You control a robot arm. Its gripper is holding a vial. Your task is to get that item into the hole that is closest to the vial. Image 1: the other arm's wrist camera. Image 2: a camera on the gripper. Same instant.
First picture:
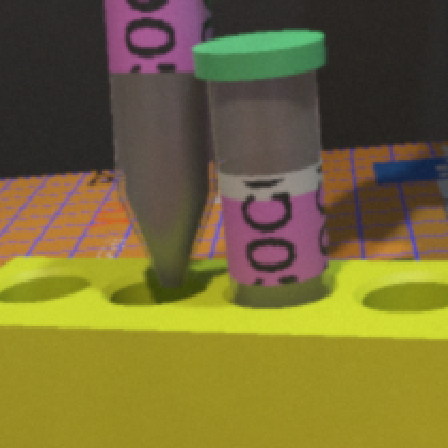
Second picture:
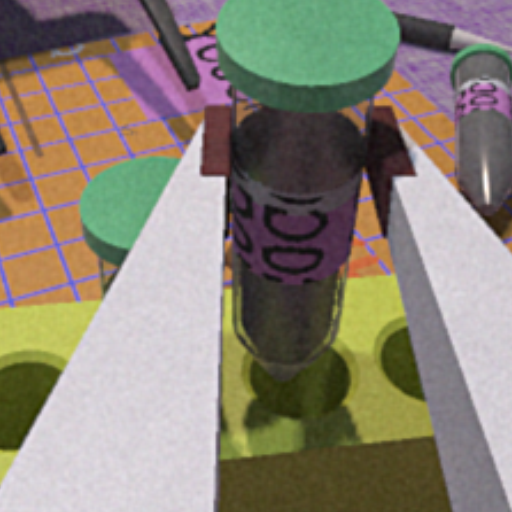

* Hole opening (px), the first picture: (157, 286)
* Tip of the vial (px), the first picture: (172, 284)
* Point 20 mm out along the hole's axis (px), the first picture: (145, 210)
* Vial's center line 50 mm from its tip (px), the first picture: (161, 79)
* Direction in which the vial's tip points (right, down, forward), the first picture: [0.02, 0.92, 0.39]
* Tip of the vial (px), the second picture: (282, 369)
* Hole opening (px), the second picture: (300, 370)
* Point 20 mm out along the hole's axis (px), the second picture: (305, 315)
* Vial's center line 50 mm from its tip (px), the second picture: (291, 241)
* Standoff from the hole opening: 0.0006 m
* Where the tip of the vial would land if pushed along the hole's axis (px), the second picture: (282, 371)
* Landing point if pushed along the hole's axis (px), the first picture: (172, 287)

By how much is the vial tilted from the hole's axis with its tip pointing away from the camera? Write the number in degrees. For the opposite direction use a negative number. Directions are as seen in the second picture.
8.2

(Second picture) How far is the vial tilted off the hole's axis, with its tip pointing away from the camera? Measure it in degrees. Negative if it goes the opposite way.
8.2

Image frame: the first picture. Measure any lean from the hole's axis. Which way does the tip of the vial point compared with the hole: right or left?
Left

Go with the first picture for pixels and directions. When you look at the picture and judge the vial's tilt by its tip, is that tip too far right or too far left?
The tip is too far left.
